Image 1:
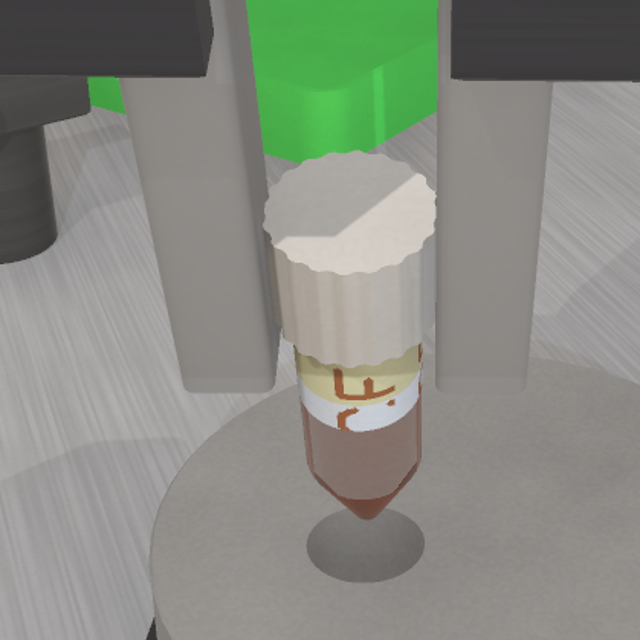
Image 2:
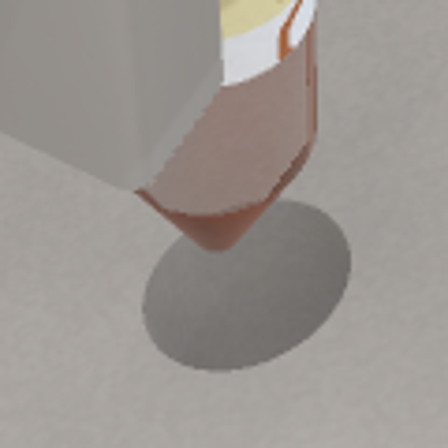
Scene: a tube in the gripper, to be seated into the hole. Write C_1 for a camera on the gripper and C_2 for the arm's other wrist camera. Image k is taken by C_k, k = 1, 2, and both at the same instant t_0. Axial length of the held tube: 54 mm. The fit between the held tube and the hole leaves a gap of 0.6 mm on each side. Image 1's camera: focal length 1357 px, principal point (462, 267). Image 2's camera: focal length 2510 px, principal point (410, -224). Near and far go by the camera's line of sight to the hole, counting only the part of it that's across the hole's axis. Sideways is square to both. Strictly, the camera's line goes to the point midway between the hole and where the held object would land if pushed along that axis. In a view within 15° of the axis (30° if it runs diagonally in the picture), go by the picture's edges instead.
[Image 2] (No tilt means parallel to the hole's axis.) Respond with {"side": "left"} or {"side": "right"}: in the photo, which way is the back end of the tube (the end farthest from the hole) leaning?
{"side": "right"}
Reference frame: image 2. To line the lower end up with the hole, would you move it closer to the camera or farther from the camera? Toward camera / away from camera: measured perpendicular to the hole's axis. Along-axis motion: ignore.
closer
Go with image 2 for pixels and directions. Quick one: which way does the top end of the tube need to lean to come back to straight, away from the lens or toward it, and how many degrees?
Away from the lens, 15°
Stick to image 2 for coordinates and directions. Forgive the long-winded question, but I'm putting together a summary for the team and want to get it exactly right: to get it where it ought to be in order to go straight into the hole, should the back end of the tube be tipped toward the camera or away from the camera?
Away
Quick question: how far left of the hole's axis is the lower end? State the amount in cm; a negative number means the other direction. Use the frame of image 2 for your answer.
0.03
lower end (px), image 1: (367, 508)
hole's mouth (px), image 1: (365, 543)
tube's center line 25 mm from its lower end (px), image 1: (360, 388)
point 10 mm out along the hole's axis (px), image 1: (364, 480)
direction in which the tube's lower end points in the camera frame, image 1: [-0.02, 0.68, 0.73]
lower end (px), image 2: (216, 230)
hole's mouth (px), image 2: (246, 282)
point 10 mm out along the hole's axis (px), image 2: (201, 187)
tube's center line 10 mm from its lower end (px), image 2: (211, 147)
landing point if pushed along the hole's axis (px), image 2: (238, 277)
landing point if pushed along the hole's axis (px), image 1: (367, 539)
